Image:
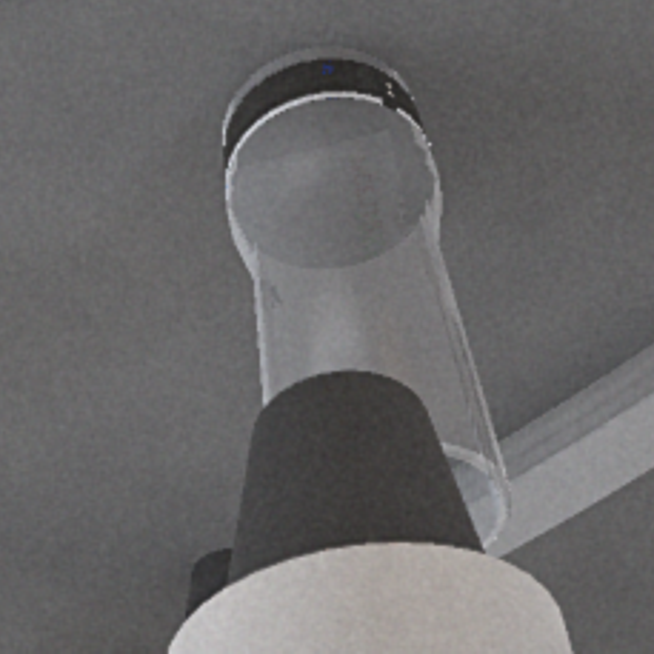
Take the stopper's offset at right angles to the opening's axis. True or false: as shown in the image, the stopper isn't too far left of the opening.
False

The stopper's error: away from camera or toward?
Toward the camera.

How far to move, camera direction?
16 mm away from the camera.

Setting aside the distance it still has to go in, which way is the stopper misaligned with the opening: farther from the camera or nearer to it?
Nearer

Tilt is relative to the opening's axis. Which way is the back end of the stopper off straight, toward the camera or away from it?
Toward the camera, by 5°.

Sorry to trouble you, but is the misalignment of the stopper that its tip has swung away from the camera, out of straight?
Yes
